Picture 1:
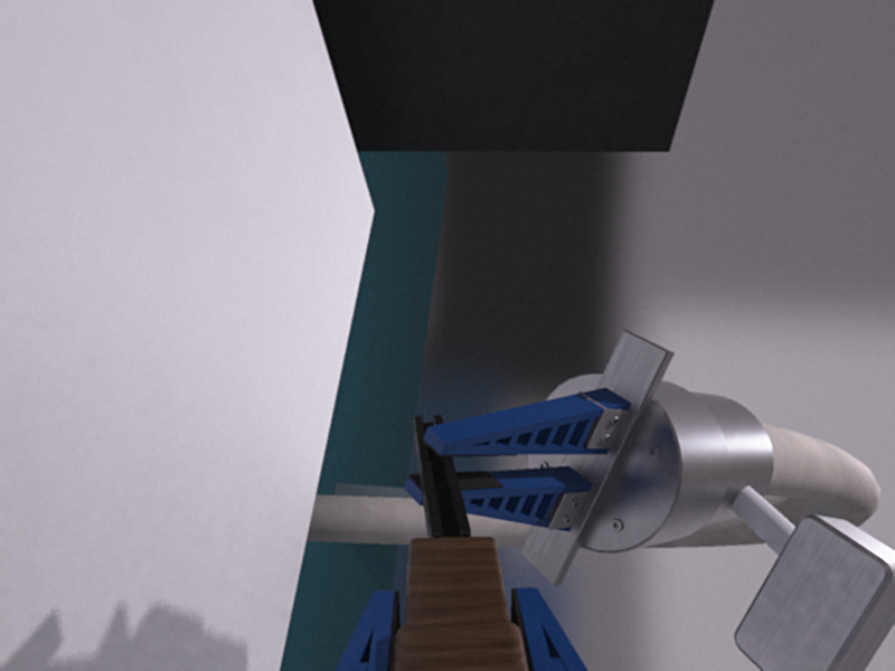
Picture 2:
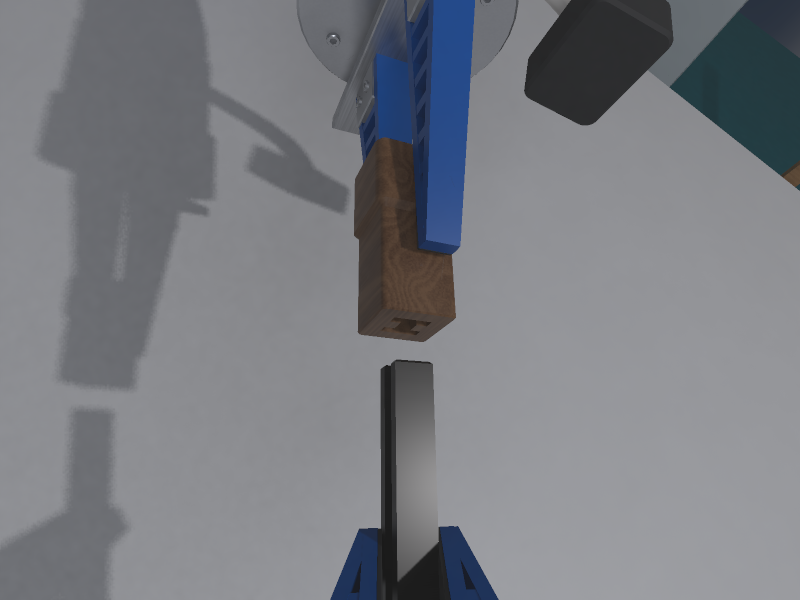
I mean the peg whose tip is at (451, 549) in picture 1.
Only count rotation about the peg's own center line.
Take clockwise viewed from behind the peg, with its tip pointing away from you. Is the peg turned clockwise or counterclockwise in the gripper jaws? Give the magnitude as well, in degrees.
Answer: clockwise, 21°
